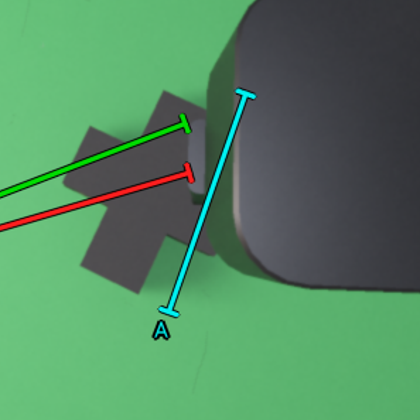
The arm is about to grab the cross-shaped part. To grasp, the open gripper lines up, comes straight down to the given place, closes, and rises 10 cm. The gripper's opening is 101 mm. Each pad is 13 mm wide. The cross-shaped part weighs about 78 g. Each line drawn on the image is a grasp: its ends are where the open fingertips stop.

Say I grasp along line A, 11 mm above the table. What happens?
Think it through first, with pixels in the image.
Open fingertips: (168, 311) and (245, 93)
Way in: clear.
The fingers overlap it by 15 mm from their tips.
Width at the pads: 27 mm
Once gripped, the pads press on it head-on.
Weight: about 78 g
Center of mass: (149, 191), 25 mm horizontally from the middle of where it's gripped
The pads can hold that.
Answer: It's held firmly, and lifts cleanly.
